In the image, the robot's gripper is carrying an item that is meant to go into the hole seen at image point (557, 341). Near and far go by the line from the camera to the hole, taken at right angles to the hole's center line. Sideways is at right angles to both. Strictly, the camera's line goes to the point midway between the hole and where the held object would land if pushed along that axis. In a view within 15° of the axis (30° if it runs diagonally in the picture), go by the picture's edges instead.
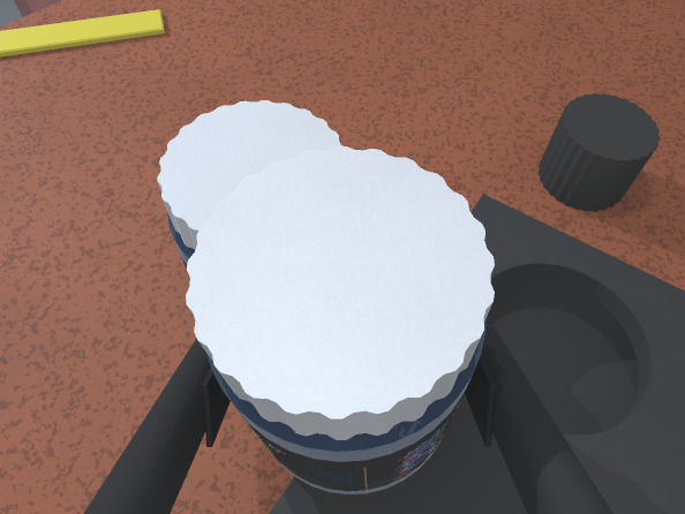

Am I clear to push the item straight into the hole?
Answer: Not yet. Swing the item's back end 3.9° away from the camera, pivoting on its leading end. Shift the item 39.3 mm right and 39.1 mm away from the camera. Then guide it straight in.
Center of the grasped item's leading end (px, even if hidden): (352, 389)
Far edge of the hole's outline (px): (584, 273)
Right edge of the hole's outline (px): (649, 386)
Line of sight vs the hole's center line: 32.2°
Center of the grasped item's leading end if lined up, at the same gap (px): (559, 338)
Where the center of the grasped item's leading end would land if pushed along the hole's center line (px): (352, 392)
